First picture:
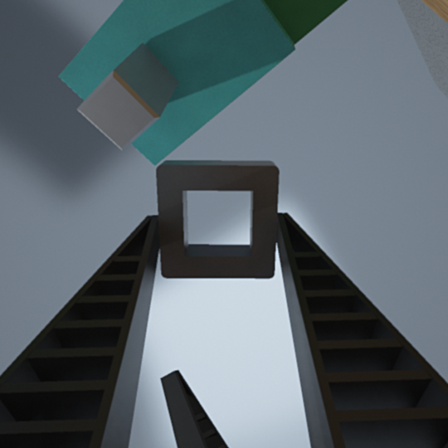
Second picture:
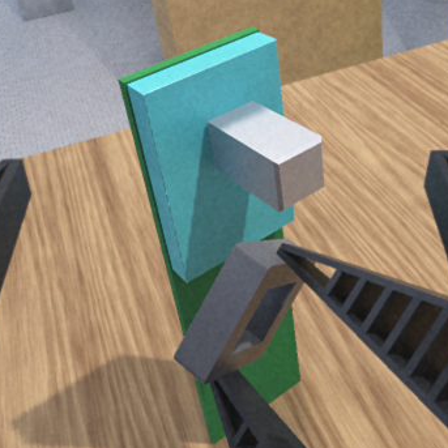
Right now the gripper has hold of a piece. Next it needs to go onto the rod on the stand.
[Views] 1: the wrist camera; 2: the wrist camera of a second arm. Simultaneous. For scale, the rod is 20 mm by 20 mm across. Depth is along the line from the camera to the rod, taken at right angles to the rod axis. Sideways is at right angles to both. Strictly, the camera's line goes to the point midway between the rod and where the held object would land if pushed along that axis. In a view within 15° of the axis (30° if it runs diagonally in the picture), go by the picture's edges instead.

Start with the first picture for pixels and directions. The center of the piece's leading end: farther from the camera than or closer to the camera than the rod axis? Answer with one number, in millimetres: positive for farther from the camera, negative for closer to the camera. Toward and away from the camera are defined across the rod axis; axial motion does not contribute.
9
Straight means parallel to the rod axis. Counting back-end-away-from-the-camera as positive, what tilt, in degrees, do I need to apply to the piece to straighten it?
21 degrees
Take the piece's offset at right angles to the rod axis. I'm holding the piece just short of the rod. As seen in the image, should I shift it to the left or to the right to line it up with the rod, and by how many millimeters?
To the left, 43 mm
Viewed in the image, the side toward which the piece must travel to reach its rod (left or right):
Left
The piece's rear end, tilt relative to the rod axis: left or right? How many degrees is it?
Left, 5°
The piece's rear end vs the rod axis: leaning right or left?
Left
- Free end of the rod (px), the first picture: (117, 114)
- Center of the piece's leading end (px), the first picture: (218, 214)
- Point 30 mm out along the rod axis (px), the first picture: (83, 157)
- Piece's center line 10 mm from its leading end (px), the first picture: (218, 223)
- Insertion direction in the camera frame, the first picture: [0.06, -0.60, 0.79]
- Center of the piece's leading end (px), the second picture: (234, 294)
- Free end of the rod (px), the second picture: (302, 175)
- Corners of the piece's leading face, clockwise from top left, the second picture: (235, 242), (289, 237), (233, 336), (170, 359)
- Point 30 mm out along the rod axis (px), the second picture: (369, 216)
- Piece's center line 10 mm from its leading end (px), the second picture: (262, 315)
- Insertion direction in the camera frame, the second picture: [-0.60, -0.38, 0.70]
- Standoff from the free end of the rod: 19 mm
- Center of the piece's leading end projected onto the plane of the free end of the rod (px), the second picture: (197, 261)
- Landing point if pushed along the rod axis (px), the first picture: (223, 184)
